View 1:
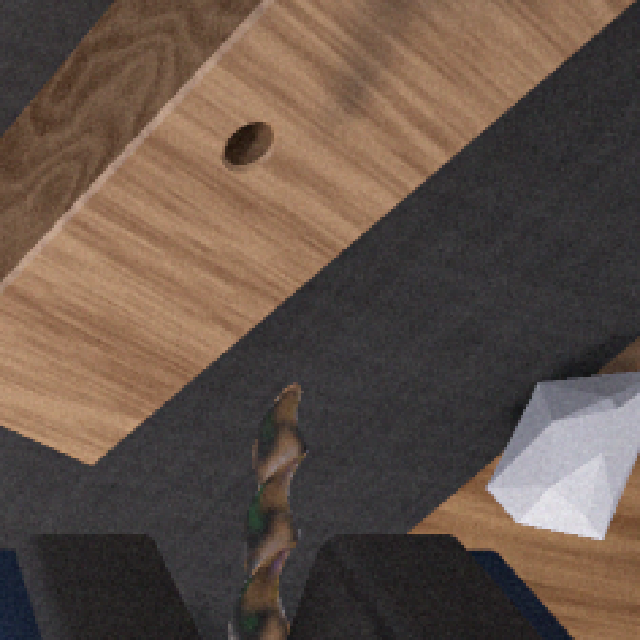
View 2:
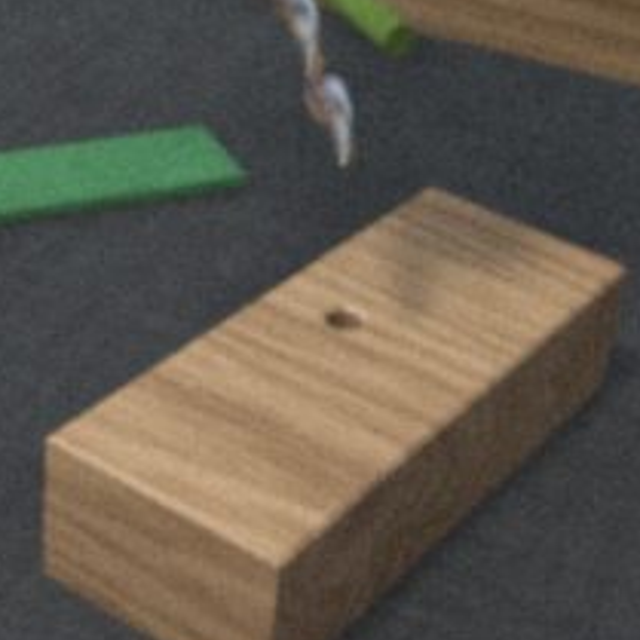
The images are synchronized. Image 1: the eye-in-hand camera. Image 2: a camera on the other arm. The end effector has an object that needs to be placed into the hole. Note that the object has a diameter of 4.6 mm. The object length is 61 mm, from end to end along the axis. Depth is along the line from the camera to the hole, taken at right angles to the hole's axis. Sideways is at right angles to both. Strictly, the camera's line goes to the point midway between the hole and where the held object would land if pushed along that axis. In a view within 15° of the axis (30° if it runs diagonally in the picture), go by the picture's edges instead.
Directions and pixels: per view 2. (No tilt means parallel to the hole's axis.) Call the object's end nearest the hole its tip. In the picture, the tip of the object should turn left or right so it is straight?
left
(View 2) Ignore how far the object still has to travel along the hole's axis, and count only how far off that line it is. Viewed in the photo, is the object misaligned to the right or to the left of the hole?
Left
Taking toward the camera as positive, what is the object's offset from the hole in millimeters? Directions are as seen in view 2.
9.1 mm
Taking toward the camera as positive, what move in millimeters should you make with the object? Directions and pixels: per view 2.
-9.1 mm
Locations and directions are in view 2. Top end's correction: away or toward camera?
toward
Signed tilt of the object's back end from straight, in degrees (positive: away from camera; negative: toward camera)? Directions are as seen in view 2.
+5°
